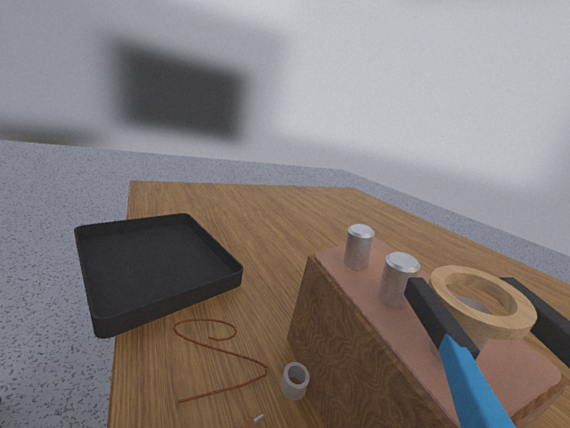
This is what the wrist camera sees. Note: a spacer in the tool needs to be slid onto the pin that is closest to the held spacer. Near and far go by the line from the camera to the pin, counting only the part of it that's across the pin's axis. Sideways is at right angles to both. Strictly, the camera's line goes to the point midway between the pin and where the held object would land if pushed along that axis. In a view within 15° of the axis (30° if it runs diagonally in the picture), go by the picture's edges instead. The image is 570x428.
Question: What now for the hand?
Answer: It's lined up and straight, so slide it straight on.
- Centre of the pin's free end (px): (471, 309)
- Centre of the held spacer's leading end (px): (472, 303)
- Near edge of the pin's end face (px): (466, 318)
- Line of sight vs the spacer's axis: 54°
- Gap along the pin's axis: 4 mm
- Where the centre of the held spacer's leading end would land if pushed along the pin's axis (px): (469, 309)
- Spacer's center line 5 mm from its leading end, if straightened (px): (476, 295)
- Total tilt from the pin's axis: 0°
